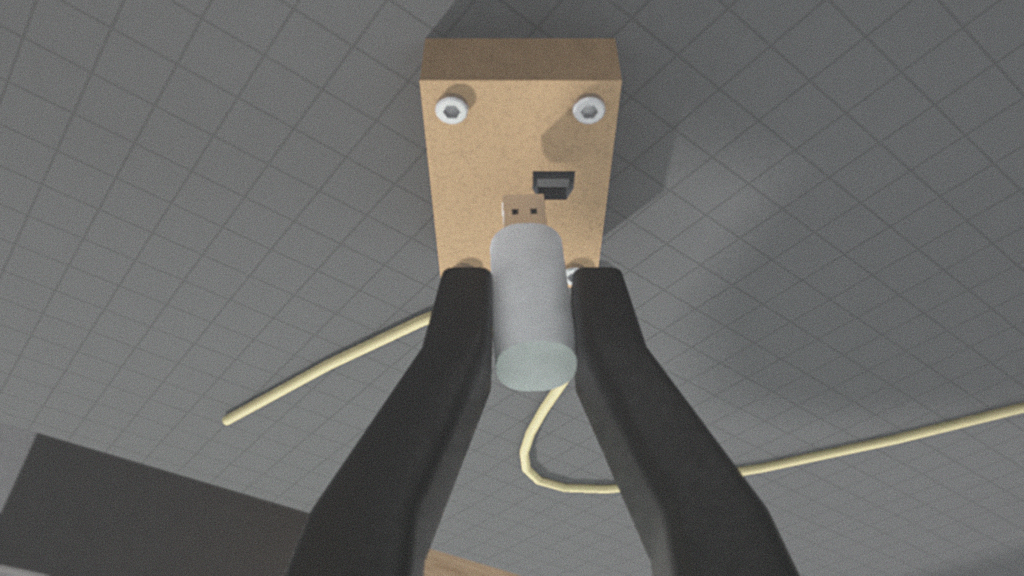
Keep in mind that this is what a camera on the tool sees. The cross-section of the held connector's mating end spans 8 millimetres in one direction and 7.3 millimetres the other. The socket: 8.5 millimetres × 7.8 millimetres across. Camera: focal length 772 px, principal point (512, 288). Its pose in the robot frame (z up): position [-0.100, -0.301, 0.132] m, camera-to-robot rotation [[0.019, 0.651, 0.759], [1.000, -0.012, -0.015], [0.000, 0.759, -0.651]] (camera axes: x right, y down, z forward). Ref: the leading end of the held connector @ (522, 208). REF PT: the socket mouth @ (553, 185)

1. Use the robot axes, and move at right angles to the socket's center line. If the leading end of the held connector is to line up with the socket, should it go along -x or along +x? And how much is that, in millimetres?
0 mm
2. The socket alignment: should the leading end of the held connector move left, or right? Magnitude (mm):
right, 6 mm
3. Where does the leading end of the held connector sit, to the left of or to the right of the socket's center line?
left
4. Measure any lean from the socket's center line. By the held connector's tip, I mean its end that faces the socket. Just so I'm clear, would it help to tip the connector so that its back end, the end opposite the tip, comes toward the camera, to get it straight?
No
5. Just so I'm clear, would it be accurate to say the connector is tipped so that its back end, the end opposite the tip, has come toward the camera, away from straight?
Yes
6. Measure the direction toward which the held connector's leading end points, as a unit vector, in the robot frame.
[0.11, -0.04, -0.99]
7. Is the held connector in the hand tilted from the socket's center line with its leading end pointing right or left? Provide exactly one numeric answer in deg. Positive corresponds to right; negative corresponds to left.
-3
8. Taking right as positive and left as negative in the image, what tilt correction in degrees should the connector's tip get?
3°
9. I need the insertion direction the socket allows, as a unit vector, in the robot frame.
[0.00, 0.00, -1.00]
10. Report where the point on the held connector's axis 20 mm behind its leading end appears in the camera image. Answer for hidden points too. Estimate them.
(528, 276)
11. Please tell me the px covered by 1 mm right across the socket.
4.9
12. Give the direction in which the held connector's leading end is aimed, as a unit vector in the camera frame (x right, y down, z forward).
[-0.04, -0.69, 0.73]
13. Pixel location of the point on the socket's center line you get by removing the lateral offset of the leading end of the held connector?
(554, 208)
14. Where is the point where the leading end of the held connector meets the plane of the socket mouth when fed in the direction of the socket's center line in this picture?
(522, 185)
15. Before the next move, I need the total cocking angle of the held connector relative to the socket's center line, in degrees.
7°
